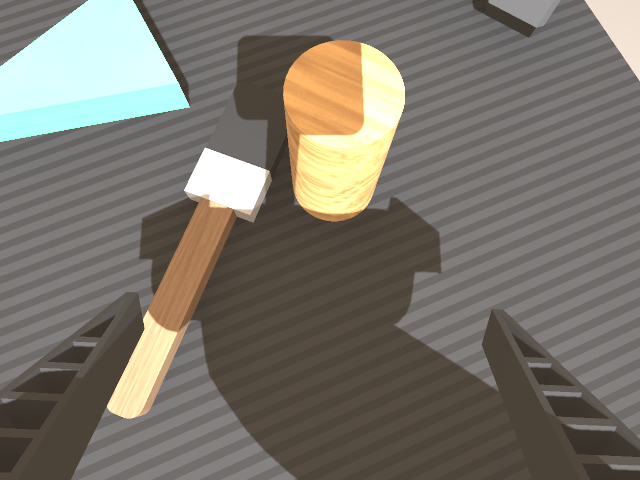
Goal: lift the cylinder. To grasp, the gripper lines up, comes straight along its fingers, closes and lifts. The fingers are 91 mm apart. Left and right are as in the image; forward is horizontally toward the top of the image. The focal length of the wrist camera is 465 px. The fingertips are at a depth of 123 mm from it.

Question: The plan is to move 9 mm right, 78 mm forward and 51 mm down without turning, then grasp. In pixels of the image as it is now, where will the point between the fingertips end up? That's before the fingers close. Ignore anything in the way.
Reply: (336, 140)

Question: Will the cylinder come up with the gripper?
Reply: Yes.

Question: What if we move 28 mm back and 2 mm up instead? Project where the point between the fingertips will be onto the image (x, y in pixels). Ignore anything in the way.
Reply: (313, 434)

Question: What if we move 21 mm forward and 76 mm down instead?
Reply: (313, 287)

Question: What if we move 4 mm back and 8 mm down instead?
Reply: (314, 338)
